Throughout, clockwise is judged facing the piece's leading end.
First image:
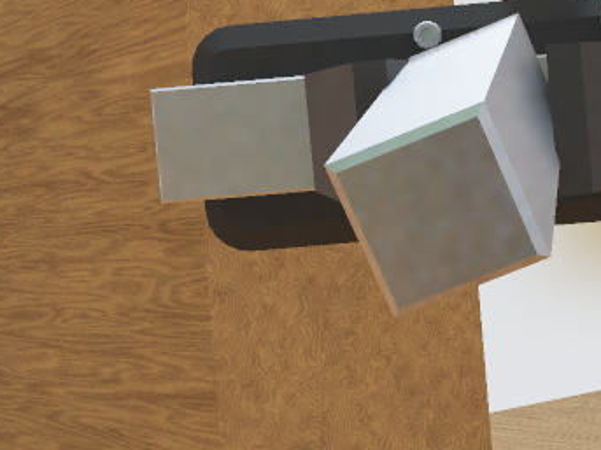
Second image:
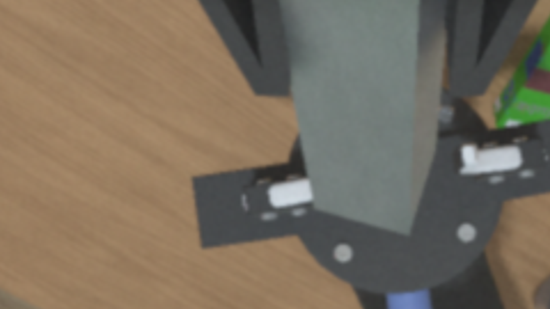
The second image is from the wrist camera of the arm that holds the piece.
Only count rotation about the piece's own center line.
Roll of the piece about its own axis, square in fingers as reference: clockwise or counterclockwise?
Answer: counterclockwise
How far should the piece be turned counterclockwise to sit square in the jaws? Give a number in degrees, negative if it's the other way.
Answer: -17
